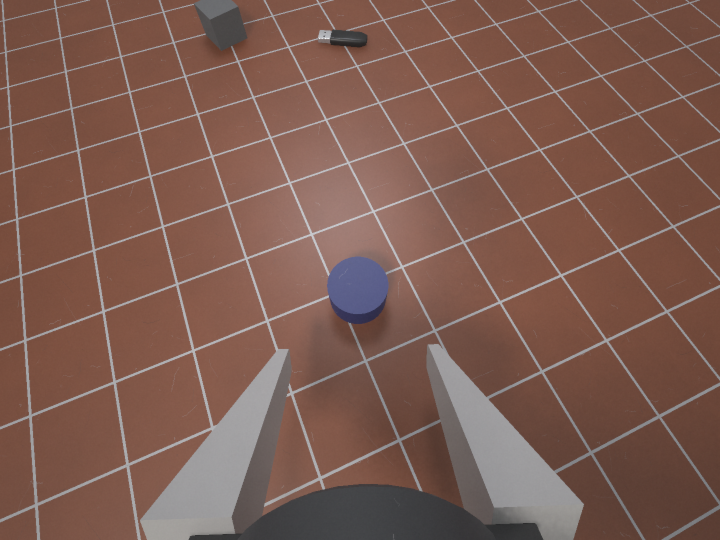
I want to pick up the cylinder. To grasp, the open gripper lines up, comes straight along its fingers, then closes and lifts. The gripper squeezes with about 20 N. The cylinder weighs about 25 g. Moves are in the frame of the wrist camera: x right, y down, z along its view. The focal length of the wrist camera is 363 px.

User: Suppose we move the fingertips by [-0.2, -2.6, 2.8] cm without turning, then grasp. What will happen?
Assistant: It slips out as the fingers close.

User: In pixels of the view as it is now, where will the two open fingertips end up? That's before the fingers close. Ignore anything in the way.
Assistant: [296, 304] and [415, 301]

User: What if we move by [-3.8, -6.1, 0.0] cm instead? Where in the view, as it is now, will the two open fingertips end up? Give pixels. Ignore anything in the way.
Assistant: [218, 245] and [355, 241]

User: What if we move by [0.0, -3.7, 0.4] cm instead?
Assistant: [291, 289] and [425, 285]

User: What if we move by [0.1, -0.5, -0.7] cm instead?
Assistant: [289, 352] and [430, 347]
